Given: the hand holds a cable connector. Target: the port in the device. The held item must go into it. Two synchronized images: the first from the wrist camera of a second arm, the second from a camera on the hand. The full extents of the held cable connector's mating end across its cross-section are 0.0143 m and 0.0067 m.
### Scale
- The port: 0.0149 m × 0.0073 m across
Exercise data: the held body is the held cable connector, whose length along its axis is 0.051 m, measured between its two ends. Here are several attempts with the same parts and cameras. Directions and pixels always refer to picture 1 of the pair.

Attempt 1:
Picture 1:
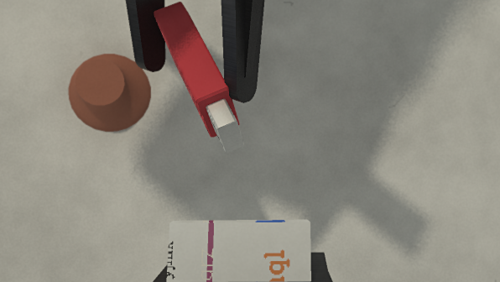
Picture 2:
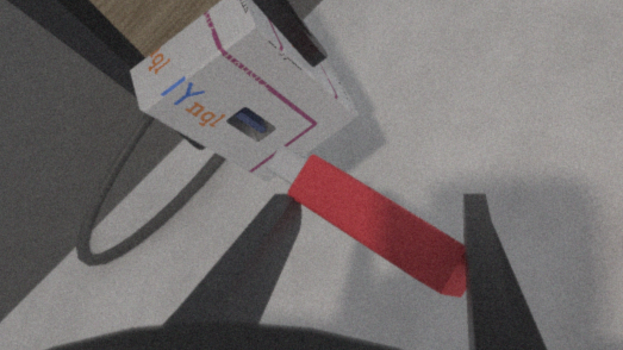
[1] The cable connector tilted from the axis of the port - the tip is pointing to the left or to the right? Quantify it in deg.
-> right, 24°
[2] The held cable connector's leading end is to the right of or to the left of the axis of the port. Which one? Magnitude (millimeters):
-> left, 11.0 mm
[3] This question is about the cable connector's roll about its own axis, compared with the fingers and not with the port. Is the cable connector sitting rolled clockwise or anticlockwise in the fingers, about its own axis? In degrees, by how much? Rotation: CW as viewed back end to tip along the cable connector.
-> anticlockwise, 24°
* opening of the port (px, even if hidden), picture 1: [264, 233]

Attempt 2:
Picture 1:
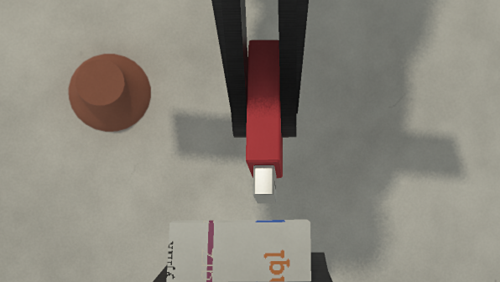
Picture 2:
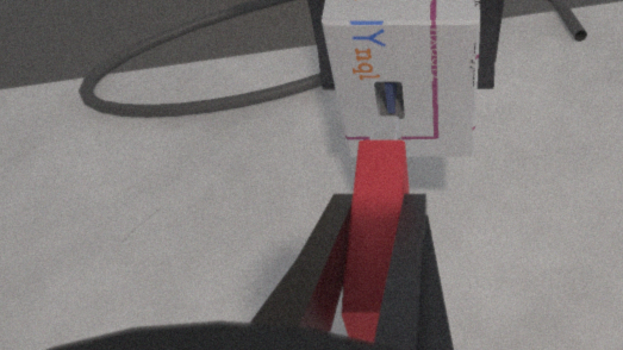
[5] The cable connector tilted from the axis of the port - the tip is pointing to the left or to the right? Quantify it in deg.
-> 0°
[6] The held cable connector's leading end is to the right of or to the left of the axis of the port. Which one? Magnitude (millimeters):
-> 0.0 mm
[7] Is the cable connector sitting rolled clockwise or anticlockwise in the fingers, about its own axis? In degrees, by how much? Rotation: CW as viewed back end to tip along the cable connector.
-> 0°
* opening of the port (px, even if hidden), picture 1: [264, 233]

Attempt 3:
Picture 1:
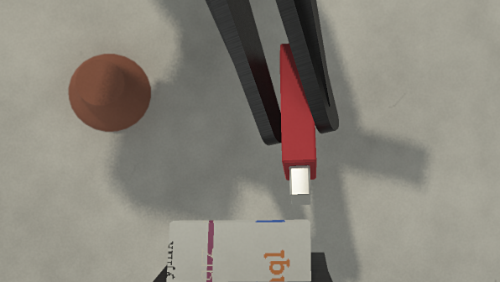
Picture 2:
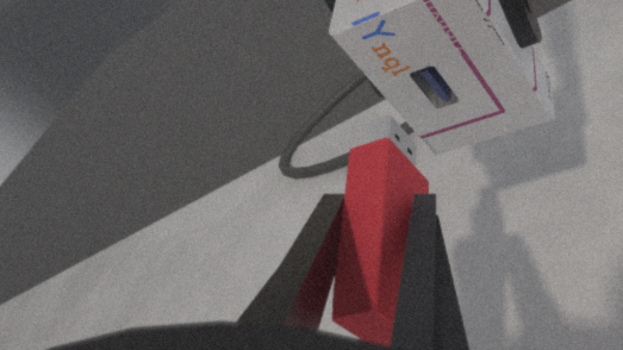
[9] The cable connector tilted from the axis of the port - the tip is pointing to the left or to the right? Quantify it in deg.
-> right, 1°
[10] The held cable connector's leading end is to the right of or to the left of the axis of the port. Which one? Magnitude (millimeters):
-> right, 11.8 mm
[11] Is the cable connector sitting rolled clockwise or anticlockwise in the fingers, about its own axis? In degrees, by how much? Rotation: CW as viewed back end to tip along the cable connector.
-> anticlockwise, 26°
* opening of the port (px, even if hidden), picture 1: [264, 233]

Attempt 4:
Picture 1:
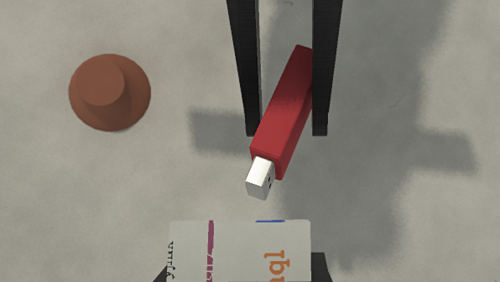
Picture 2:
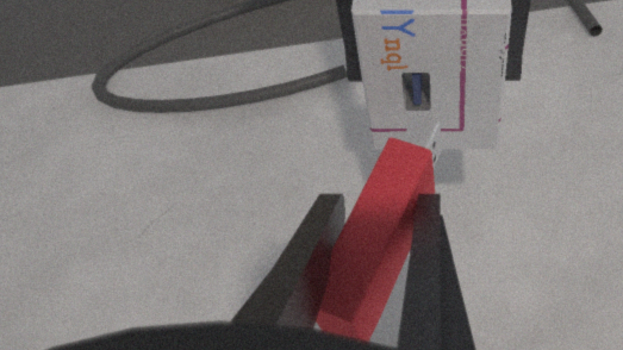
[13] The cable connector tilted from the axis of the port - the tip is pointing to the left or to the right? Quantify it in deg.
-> left, 22°
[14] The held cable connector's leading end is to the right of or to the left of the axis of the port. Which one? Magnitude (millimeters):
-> left, 3.4 mm
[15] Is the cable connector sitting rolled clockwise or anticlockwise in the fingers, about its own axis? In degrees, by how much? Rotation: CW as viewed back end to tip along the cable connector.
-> anticlockwise, 1°
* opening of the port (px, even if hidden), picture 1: [264, 233]

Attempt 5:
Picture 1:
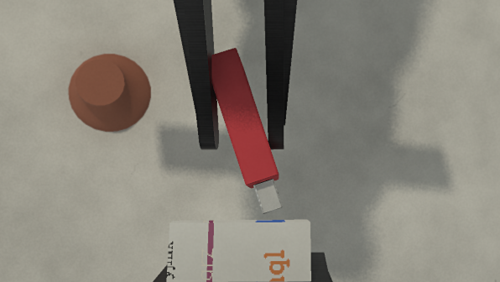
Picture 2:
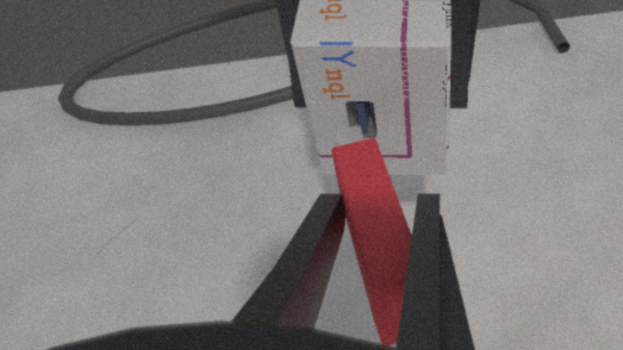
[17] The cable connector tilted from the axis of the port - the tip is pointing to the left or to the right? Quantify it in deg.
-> right, 19°
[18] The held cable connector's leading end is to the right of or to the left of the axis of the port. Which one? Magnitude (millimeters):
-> right, 2.6 mm
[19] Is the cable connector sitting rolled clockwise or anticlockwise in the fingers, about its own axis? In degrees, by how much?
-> anticlockwise, 2°
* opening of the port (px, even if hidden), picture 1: [264, 233]
